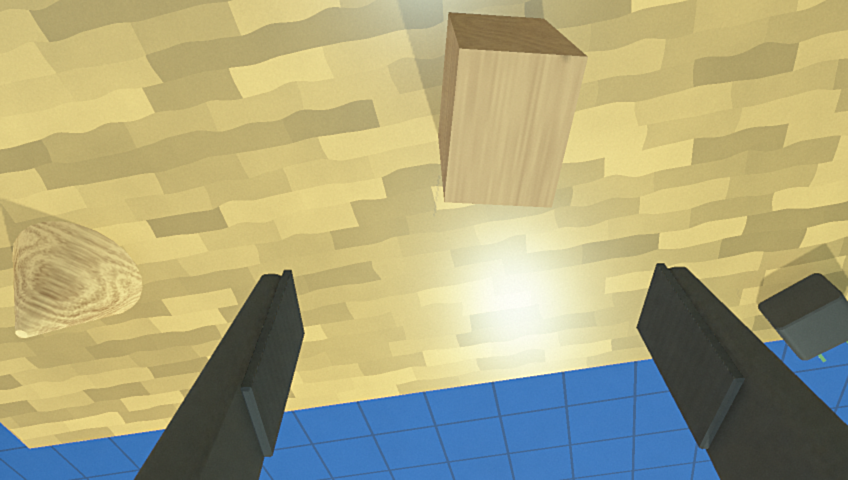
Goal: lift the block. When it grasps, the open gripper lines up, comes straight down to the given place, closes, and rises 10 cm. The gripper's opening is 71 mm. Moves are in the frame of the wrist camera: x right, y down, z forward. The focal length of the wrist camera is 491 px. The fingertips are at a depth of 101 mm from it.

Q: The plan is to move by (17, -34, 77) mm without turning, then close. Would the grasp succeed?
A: No.
